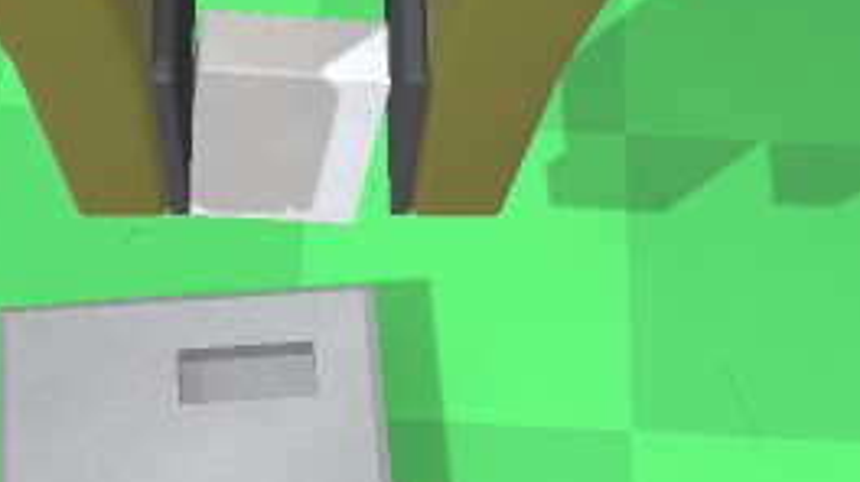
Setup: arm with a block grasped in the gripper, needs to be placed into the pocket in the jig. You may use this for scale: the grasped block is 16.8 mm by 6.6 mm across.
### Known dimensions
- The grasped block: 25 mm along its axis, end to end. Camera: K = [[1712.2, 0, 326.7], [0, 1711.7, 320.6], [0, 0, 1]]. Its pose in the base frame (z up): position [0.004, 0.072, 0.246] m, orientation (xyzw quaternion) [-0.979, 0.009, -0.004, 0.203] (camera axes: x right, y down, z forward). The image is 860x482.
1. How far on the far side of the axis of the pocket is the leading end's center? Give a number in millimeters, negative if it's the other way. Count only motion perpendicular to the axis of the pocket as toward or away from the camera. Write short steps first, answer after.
Leading end at (268, 192), pocket at (247, 372)
Gap along the axis ≈ 54.1 mm
Pushed straight in, it lands at (279, 389)
Its miss has a component of 19.0 px toward the camera
Scale that way ≈ 7.23 px/mm
Offset = 19.0 / 7.23 = 2.6 mm
So: -2.6
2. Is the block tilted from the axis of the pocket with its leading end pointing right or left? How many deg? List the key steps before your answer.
Leading end at (268, 192)
20 mm back along its center line: (289, 74)
If it were straight, that would be at (262, 86)
The difference has a component of 28.3 px right
At about 11.25 px/mm, that's 28.3 / 11.25 = 2.5 mm
Its tail end leans asin(2.5 / 20) = 7° that way, so its leading end points left
So: Left, 7°
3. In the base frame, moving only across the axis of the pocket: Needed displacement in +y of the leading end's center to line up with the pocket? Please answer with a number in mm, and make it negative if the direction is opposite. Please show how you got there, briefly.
Move right ≈ -4.0 mm, along [1.00, 0.07, 0.00]
Move away from the camera ≈ 2.6 mm, along [-0.07, 1.00, 0.00]
y: -4.0 × 0.07 + 2.6 × 1.0 = 2.3 mm
So: +2.3
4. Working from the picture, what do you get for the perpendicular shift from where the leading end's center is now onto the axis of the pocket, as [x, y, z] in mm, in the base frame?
[-4.2, 2.3, 0.0]
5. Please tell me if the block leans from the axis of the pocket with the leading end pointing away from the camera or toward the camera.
Toward
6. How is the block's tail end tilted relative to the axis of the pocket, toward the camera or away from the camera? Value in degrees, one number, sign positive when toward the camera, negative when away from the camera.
-3
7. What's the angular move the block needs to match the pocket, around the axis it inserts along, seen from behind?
4 degrees counterclockwise
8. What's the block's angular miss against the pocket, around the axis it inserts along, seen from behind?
4 degrees clockwise
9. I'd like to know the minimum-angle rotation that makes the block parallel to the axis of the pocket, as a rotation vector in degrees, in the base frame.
[4, -7, 0]
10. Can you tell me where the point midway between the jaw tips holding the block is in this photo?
(289, 104)
